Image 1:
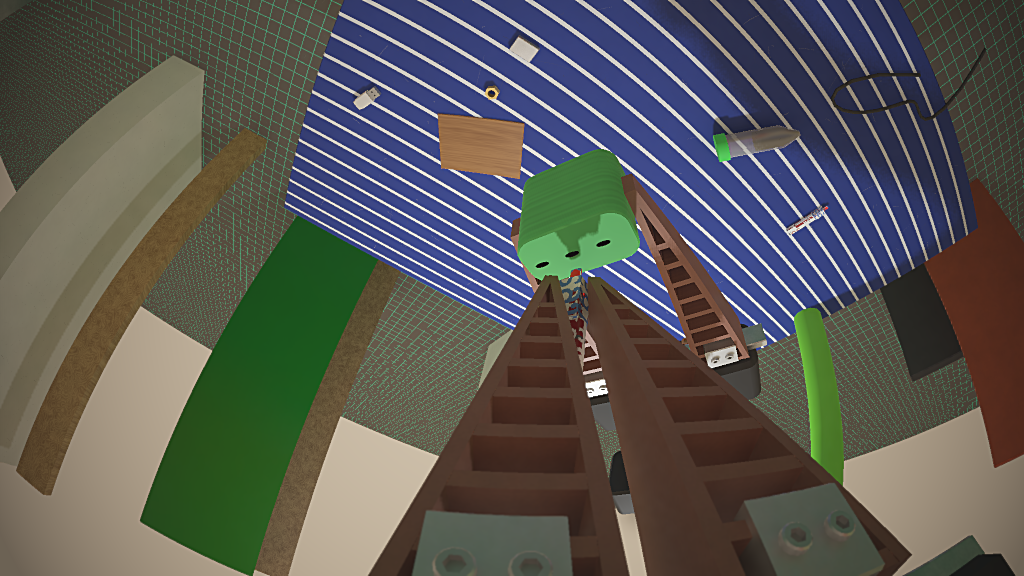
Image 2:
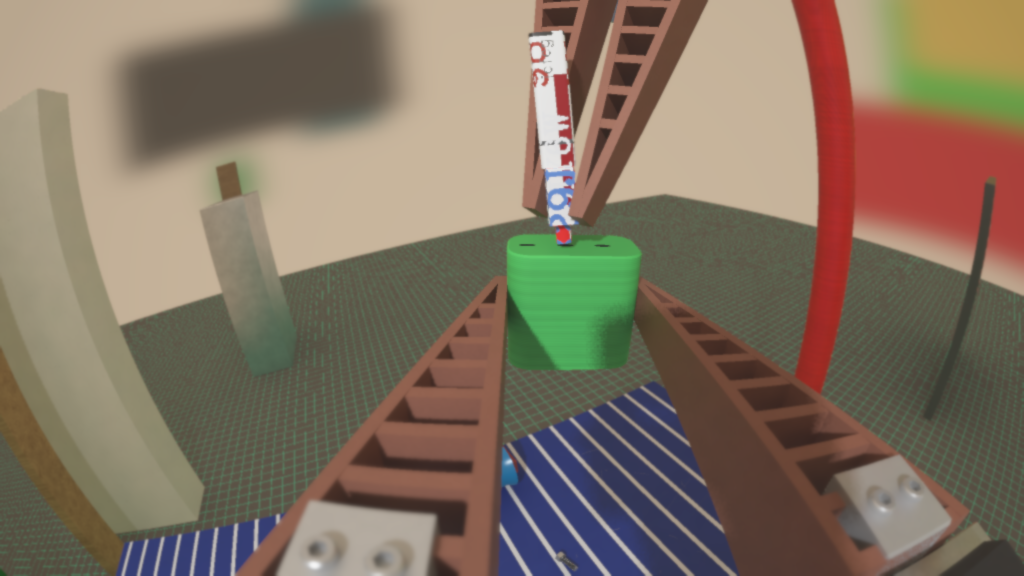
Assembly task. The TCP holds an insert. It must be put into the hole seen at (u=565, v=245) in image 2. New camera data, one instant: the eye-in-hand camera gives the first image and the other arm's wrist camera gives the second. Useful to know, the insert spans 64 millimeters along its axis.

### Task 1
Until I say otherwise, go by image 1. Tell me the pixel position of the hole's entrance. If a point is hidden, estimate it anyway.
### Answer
[572, 254]
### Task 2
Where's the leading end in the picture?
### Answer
[576, 270]
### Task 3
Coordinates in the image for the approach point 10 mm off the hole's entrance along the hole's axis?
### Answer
[572, 274]
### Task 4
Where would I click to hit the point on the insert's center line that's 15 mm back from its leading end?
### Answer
[573, 302]
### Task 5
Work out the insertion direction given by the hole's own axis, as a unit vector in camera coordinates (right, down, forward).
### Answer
[0.07, -0.77, 0.63]
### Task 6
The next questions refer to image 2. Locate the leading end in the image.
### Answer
[564, 242]
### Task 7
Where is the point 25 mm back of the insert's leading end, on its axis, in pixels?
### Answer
[558, 162]
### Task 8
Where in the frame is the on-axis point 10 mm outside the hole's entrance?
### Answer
[566, 215]
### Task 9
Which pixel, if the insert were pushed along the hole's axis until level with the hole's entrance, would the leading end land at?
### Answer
[563, 250]
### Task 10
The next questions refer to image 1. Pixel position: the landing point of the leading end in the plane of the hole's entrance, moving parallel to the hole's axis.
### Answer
[576, 265]
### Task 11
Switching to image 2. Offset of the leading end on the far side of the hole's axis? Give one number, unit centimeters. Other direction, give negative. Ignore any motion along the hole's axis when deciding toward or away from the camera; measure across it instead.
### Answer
-0.58
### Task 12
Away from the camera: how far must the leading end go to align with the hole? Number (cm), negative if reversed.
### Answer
0.58
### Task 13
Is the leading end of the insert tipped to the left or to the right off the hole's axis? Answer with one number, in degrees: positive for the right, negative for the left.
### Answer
6
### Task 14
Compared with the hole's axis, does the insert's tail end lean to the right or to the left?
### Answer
left
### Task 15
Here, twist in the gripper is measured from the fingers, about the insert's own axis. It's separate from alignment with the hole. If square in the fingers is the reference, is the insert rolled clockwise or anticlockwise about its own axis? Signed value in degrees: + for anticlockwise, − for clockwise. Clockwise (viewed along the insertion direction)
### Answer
32
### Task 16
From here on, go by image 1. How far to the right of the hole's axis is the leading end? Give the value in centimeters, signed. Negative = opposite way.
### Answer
0.14
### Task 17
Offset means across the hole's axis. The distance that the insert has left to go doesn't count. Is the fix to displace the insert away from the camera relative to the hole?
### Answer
No
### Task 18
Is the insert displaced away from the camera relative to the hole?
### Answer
Yes
